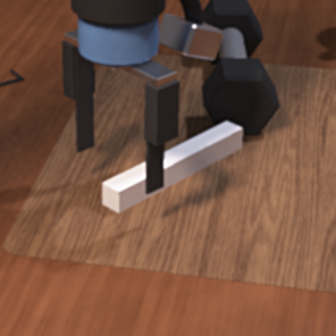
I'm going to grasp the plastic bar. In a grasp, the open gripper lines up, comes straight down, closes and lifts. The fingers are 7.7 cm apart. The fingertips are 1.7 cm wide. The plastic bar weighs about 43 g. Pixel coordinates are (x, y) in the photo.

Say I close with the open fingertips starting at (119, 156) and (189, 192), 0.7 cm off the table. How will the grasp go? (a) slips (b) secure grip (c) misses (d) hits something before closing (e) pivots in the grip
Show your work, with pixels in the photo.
Way in: clear.
The fingers overlap it by 1.2 cm from their tips.
Width at the pads: 1.7 cm
Once gripped, the pads press on it head-on.
Weight: about 43 g
Center of mass: (175, 164), 2.0 cm horizontally from the middle of where it's gripped
The pads can hold that.
Answer: b
